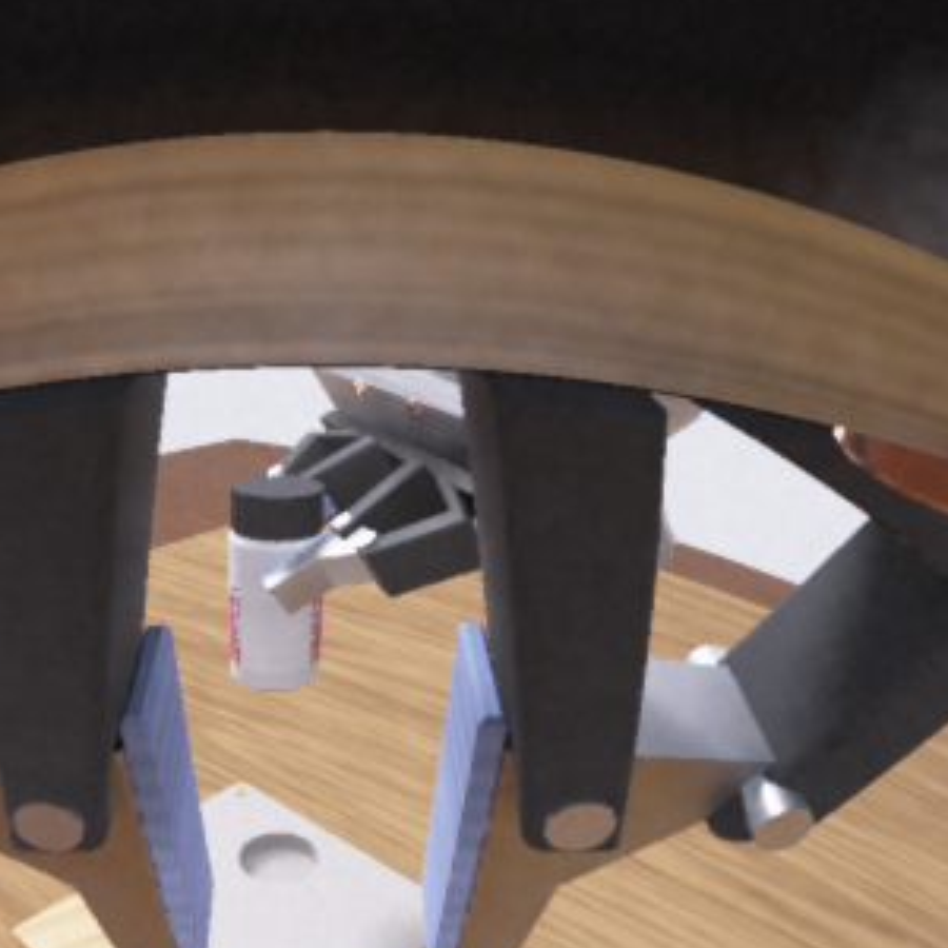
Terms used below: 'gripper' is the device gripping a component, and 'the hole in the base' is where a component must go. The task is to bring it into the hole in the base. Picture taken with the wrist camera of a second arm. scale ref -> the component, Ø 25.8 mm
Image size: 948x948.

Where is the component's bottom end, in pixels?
(275, 674)
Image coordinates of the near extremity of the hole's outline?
(278, 883)
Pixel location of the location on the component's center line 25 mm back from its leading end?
(276, 595)
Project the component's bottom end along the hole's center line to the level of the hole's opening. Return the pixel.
(276, 858)
